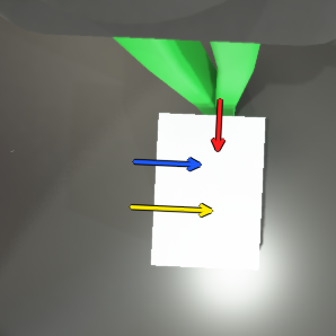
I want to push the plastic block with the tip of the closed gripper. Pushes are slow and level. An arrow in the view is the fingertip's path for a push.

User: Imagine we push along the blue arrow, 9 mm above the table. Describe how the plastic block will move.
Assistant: It slides, and turns clockwise by about 20° (seen from above).
